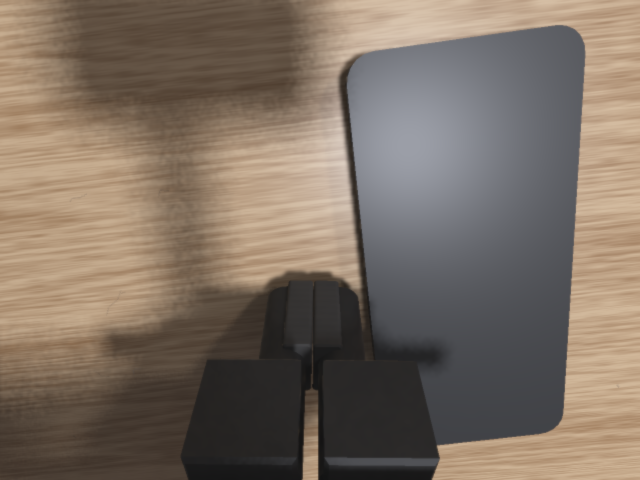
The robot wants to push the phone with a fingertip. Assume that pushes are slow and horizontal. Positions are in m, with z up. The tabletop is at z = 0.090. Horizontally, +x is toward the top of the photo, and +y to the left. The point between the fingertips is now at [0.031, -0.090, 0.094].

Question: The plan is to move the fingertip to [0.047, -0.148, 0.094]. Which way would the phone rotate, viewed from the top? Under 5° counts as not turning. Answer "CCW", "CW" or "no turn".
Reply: no turn

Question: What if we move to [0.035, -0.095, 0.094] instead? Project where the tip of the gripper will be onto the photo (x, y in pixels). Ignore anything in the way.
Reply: [326, 292]
